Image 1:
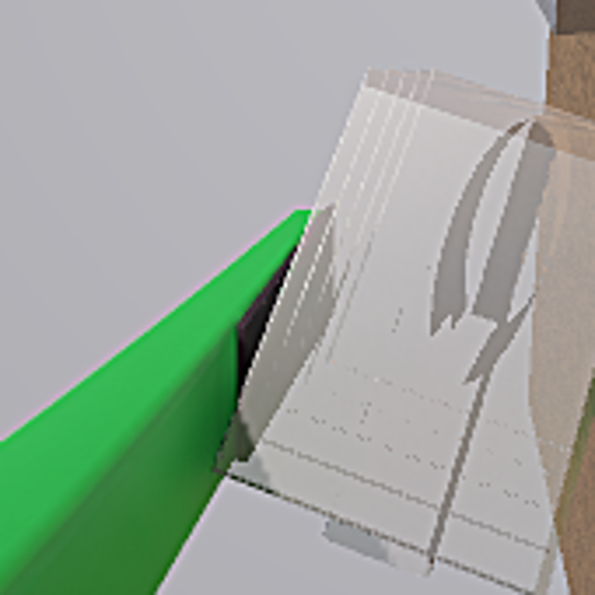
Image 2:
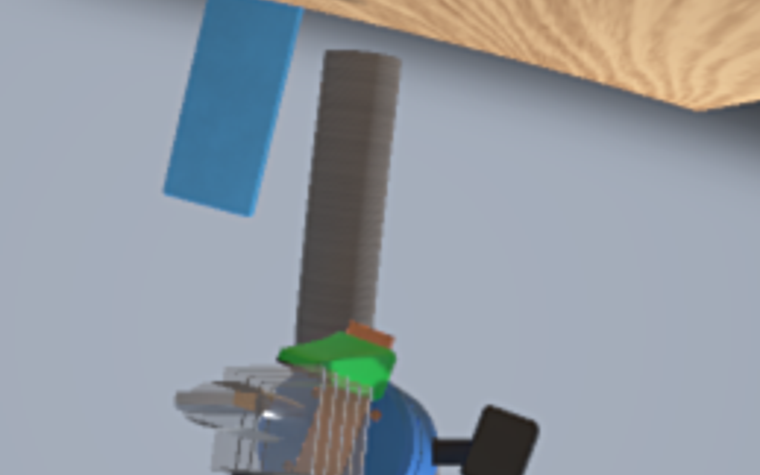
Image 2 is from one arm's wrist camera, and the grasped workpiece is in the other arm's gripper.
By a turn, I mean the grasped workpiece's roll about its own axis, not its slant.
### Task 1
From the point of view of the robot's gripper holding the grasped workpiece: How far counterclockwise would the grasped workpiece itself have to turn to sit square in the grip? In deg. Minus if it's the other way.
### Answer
17
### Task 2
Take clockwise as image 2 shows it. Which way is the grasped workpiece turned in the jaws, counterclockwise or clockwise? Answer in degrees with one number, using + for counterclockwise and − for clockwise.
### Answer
17
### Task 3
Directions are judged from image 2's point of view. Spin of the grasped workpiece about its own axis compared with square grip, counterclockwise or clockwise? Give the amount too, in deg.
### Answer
17° counterclockwise
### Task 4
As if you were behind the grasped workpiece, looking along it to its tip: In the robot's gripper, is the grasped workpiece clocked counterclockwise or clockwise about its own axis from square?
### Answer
clockwise
